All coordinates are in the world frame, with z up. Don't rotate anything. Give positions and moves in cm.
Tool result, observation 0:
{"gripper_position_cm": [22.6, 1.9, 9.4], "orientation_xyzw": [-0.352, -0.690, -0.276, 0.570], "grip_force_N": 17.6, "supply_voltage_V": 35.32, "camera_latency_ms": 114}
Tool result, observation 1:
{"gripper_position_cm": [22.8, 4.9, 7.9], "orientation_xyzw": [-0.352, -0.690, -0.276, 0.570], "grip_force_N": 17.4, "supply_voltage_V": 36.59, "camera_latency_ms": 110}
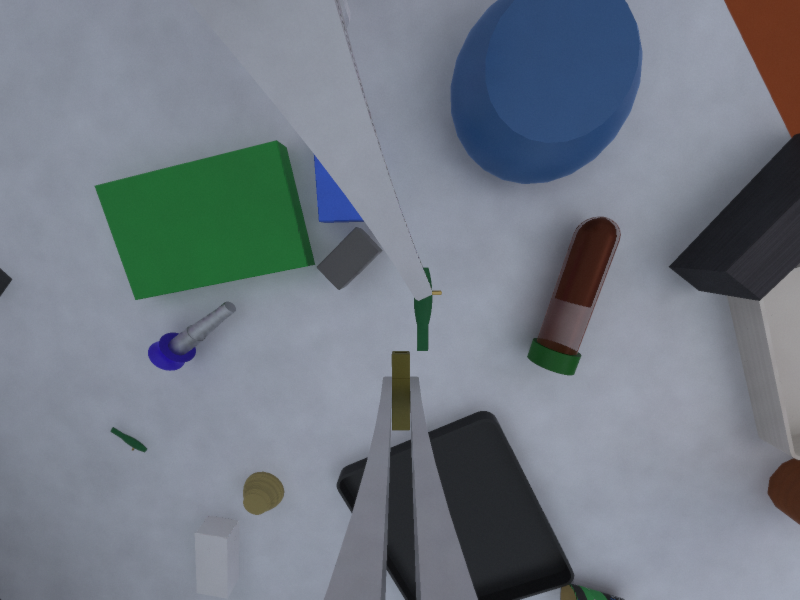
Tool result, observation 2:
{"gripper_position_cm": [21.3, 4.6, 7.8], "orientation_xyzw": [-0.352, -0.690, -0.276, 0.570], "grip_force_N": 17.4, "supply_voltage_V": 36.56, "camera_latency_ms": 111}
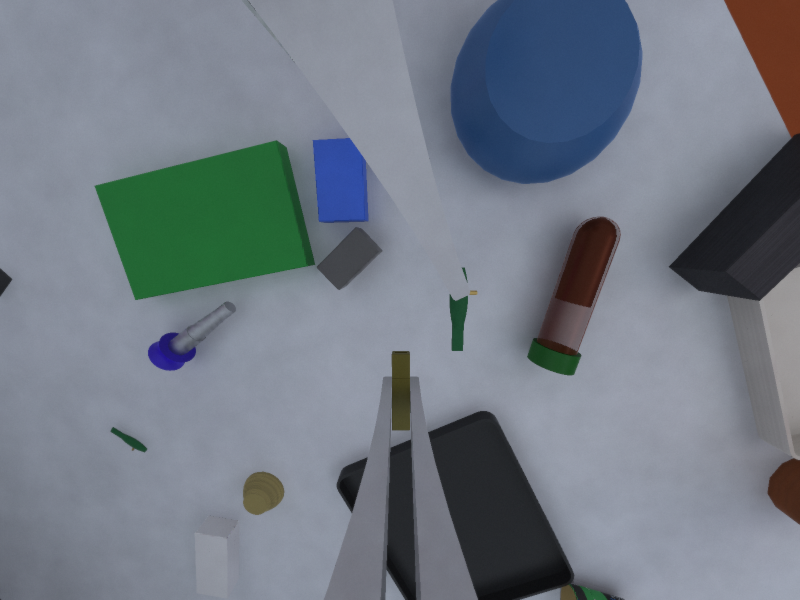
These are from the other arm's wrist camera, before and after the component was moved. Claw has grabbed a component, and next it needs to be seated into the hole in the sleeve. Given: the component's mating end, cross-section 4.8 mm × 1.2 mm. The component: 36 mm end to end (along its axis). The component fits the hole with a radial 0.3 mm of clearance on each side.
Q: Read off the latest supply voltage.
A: 36.56 V
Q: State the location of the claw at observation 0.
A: [22.6, 1.9, 9.4]
